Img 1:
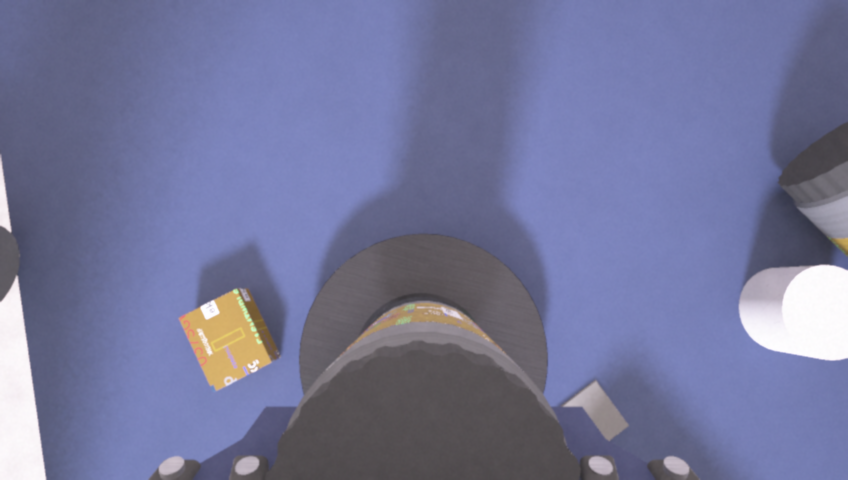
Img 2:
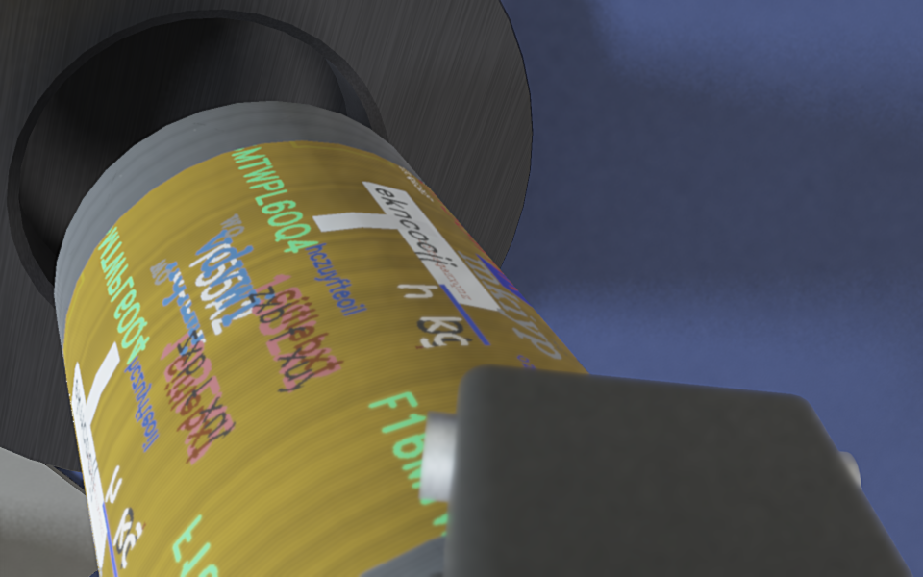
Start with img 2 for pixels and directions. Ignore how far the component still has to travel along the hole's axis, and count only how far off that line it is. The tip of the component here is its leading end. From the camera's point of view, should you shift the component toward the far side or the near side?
The near side

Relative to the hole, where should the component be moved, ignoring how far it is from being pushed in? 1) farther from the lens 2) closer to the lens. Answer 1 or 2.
2

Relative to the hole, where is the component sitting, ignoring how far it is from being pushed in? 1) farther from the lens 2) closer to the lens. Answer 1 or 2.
1
